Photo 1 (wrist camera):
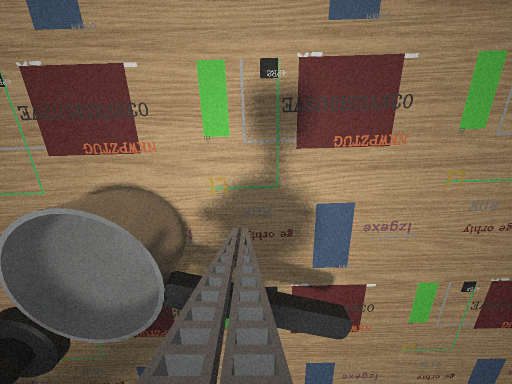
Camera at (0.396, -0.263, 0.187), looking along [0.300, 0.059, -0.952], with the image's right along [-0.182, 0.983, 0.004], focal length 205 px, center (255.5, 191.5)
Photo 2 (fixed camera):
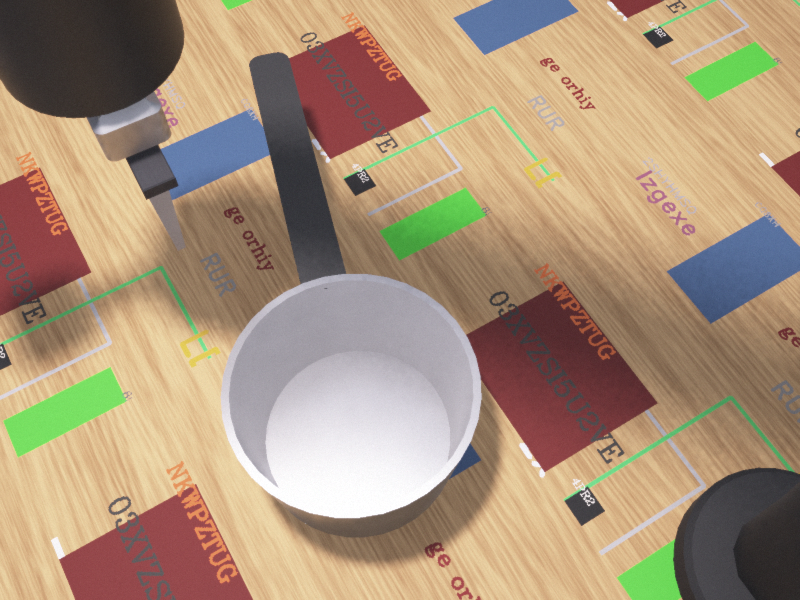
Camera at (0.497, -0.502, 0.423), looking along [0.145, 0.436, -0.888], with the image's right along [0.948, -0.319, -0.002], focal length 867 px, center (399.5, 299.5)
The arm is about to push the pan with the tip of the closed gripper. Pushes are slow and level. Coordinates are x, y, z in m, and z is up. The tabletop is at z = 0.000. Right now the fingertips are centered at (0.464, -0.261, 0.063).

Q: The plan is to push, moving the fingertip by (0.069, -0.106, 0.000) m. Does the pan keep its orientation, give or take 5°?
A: Yes

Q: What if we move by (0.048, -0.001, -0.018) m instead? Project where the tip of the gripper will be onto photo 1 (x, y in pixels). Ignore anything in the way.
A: (231, 271)

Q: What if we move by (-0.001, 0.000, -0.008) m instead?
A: (241, 223)

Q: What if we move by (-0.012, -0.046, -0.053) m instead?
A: (196, 182)
